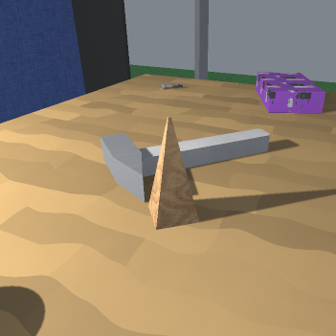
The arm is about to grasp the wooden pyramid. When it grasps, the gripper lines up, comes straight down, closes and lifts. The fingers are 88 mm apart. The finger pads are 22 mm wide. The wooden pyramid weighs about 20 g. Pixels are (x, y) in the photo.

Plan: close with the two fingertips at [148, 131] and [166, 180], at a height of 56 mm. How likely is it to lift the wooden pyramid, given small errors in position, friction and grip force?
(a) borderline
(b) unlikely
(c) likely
c
